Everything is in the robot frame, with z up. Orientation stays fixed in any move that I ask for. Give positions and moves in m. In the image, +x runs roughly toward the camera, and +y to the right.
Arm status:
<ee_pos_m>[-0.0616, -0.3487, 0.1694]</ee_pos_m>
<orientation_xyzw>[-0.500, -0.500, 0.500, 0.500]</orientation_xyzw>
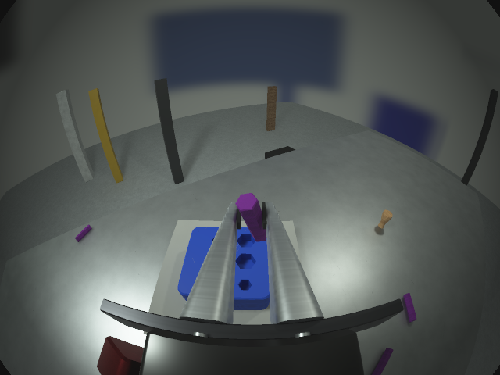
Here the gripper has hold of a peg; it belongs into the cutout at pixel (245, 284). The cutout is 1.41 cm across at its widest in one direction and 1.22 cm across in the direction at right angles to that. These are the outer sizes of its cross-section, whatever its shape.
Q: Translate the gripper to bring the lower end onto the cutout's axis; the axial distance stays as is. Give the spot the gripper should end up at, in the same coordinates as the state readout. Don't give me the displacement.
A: [-0.0561, -0.3621, 0.1694]

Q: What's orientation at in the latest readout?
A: [-0.500, -0.500, 0.500, 0.500]

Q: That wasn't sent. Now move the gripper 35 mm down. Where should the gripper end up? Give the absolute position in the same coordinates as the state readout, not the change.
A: [-0.0616, -0.3487, 0.1344]
